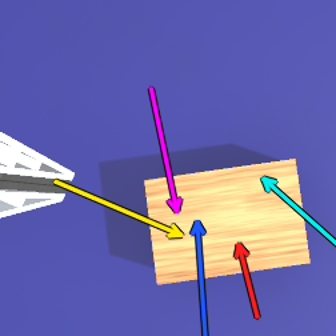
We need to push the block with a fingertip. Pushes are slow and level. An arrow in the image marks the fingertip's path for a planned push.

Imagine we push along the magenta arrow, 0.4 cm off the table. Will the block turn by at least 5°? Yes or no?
Yes
